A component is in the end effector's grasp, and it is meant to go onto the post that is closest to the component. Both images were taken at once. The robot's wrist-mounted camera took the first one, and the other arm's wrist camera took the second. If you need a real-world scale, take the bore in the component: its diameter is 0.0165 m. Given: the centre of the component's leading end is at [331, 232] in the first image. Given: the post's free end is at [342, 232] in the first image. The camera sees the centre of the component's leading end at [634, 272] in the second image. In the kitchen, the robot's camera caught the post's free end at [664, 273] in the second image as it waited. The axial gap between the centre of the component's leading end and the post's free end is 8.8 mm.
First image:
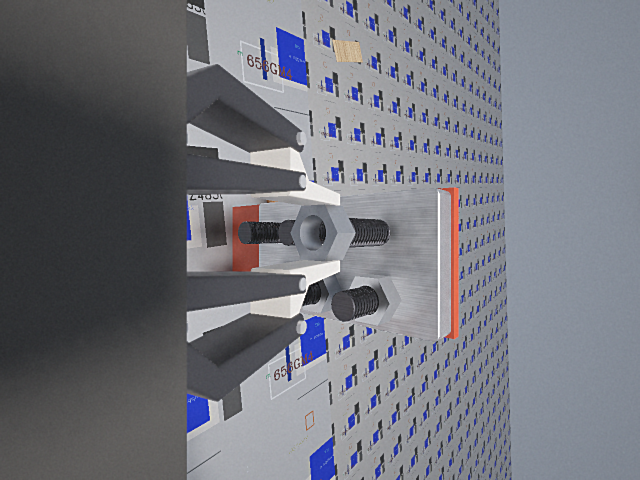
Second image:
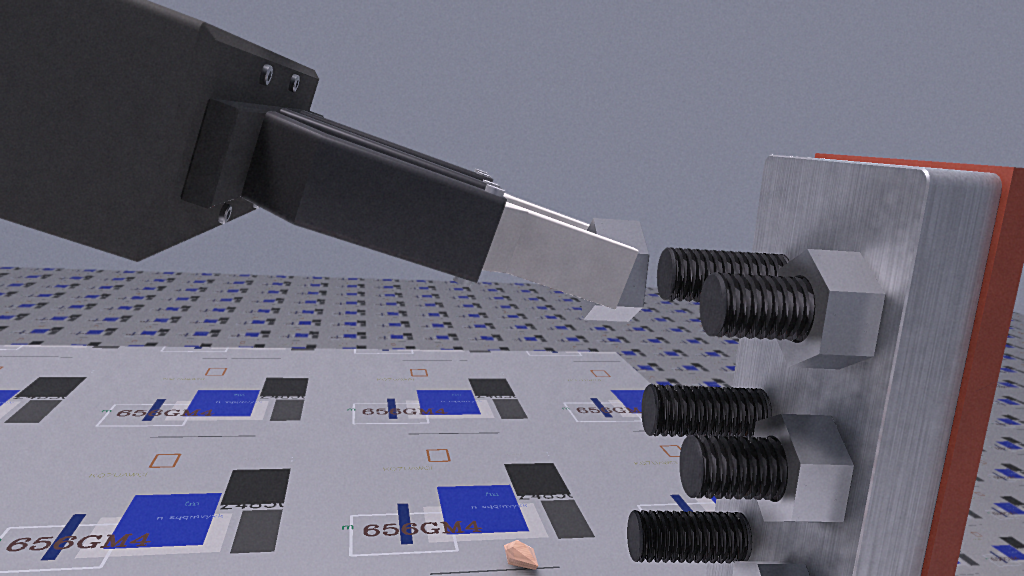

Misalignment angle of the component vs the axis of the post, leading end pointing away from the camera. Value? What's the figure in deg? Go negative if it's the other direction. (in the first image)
0.0

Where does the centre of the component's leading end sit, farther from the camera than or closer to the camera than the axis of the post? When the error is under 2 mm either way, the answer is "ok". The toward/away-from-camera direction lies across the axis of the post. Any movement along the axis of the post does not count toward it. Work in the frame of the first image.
ok
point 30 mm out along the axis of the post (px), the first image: [300, 232]
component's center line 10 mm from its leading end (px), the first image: [317, 232]
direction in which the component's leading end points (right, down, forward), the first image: [0.66, 0.00, 0.75]
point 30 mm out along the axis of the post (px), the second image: [562, 267]
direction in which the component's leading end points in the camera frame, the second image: [0.99, 0.05, 0.11]
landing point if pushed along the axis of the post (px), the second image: [664, 273]
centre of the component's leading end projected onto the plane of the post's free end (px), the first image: [342, 232]

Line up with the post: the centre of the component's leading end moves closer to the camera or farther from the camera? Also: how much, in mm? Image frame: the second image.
0.0 mm
